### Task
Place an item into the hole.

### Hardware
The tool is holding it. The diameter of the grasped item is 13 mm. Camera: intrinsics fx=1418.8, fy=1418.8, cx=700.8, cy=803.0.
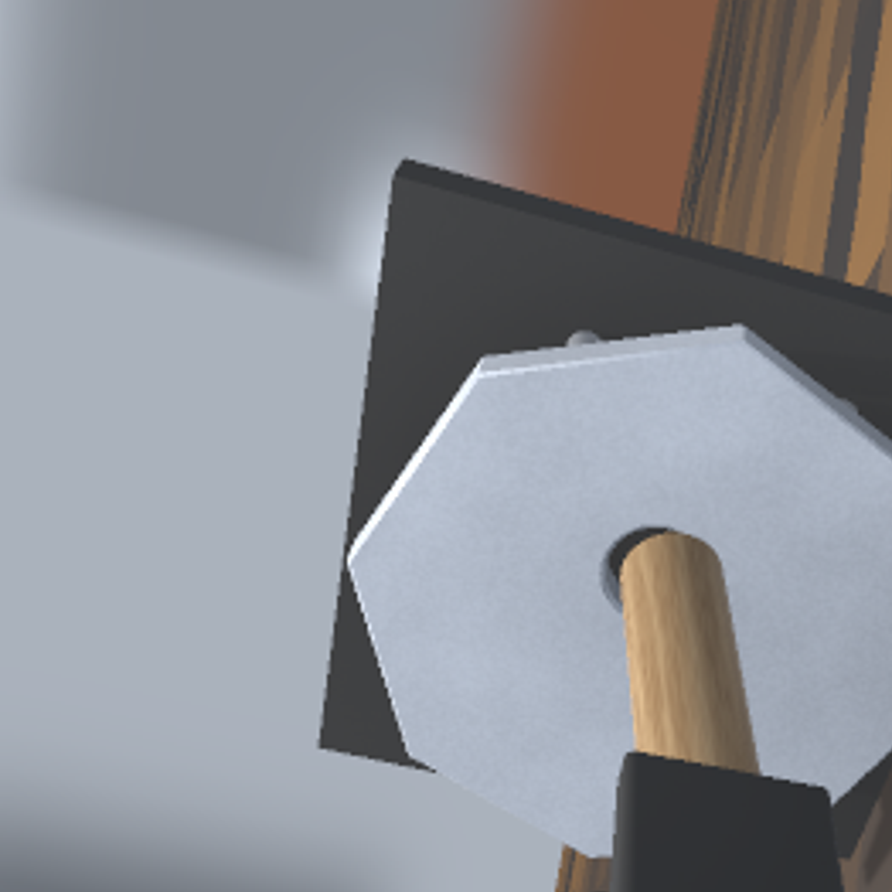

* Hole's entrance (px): (657, 576)
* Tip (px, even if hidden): (671, 570)
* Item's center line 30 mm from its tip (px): (691, 723)
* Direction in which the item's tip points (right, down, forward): [-0.09, -0.68, 0.73]
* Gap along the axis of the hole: 7 mm
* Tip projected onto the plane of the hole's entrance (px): (671, 543)
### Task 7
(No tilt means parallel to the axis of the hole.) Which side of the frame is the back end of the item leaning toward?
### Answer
Right
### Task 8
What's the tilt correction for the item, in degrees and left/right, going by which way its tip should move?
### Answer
6° right
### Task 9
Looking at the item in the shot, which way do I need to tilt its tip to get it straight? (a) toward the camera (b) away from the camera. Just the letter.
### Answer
b
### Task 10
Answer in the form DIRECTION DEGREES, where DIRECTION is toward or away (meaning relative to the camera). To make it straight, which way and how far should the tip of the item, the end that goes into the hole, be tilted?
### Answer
away 4
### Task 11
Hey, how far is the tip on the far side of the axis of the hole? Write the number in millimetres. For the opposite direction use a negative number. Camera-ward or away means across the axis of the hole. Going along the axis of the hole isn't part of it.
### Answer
-5
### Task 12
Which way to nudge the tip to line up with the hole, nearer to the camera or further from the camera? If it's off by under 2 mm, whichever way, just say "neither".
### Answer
Further
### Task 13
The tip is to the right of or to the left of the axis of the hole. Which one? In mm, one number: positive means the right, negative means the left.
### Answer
2
